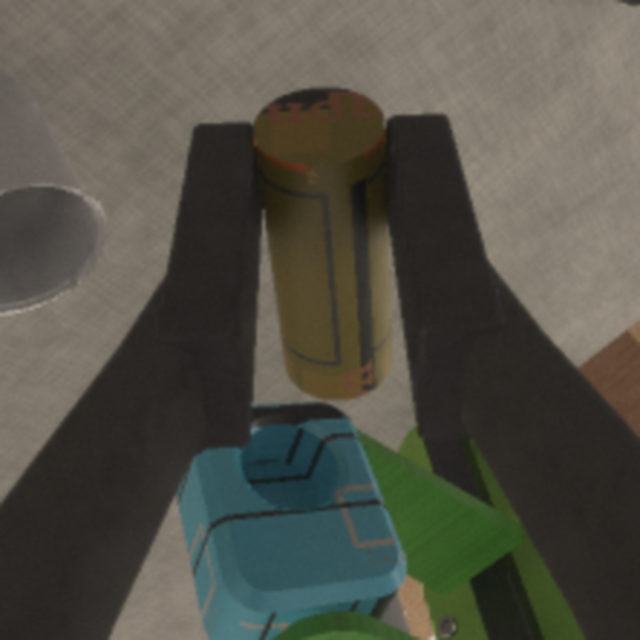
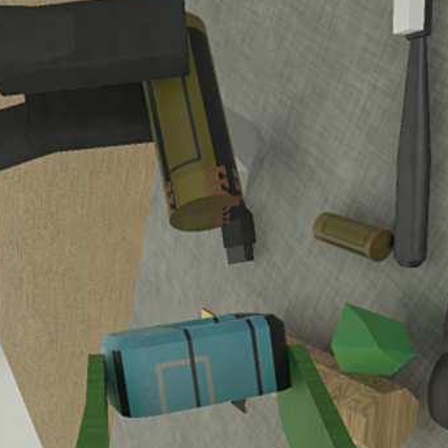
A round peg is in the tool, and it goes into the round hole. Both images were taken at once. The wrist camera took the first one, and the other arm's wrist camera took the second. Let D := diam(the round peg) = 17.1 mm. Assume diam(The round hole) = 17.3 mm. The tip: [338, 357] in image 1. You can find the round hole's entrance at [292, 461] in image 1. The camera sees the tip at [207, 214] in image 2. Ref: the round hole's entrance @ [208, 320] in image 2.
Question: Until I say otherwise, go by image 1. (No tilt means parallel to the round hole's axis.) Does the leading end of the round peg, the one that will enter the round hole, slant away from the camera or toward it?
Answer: away
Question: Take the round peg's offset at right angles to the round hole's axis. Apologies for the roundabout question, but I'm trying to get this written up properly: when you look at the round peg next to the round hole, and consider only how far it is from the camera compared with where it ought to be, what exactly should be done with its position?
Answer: Move it closer to the camera
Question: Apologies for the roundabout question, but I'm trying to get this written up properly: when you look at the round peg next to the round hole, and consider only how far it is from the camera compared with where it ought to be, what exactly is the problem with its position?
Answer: It's too far from the camera
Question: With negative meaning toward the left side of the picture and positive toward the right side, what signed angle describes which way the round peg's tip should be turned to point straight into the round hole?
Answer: -17.6°
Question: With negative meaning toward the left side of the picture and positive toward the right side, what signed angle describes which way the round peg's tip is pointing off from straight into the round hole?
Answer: +17.6°
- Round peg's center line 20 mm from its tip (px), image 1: [330, 266]
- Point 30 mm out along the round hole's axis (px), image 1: [343, 339]
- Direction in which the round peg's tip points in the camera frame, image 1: [0.07, 0.78, 0.62]
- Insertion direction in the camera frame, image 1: [-0.27, 0.79, 0.56]
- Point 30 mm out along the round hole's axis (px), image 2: [190, 186]
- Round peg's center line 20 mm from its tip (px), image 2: [190, 134]
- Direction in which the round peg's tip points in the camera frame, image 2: [0.17, 0.96, -0.23]
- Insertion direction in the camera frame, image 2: [0.14, 0.98, 0.12]
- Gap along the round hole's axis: 0.0234 m
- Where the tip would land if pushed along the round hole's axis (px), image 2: [221, 319]
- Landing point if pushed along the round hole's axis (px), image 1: [299, 448]
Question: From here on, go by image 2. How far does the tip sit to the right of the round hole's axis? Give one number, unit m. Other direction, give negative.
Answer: 0.0028
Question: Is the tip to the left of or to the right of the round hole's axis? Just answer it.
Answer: Right
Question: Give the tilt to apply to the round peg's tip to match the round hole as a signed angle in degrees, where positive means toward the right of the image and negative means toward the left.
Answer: -3.6°
